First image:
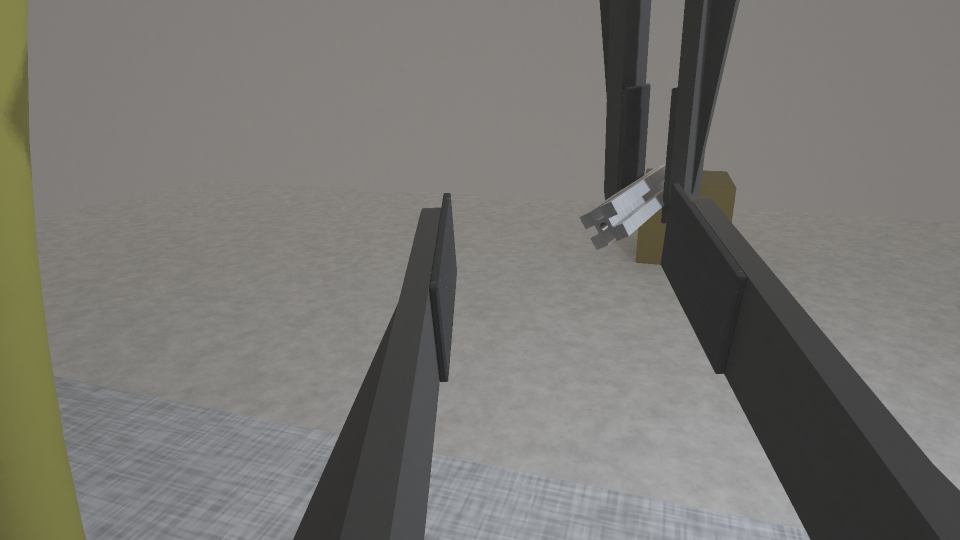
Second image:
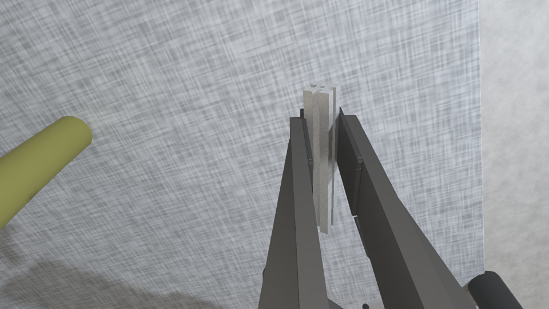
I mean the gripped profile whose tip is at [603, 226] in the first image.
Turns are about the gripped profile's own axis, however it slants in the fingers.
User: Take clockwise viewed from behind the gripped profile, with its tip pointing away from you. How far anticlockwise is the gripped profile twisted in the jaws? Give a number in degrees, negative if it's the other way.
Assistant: -31

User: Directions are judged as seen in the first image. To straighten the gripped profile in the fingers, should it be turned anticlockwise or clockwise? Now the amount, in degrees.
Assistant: Clockwise, 31°
